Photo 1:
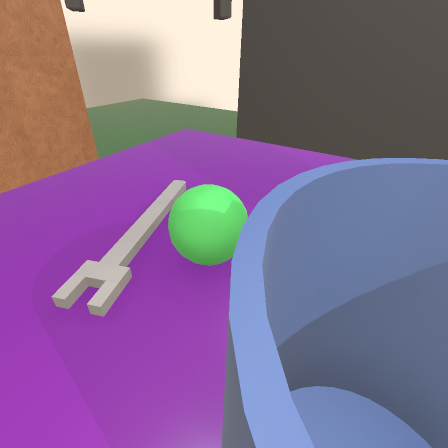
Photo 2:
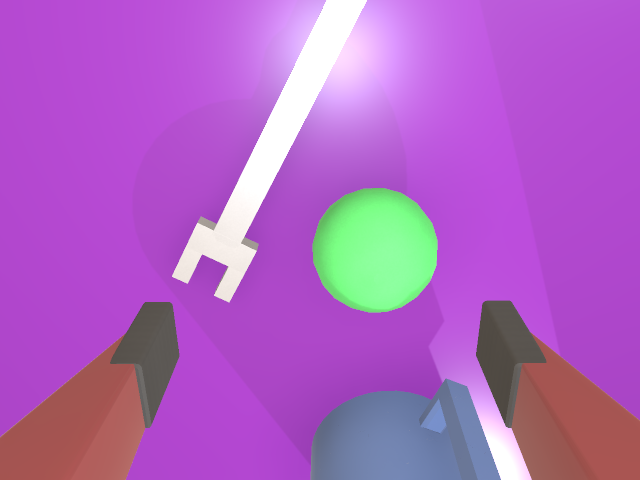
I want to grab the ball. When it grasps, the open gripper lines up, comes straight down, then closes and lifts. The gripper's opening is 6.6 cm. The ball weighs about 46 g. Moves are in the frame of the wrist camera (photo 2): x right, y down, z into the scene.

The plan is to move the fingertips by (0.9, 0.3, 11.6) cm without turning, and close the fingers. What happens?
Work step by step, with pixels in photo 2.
Open fingertips: (267, 291) and (420, 291)
Their height above the table: 3.2 cm
Way in: a finger hits the ball at (425, 285).
Answer: A finger hits the ball on the way in.
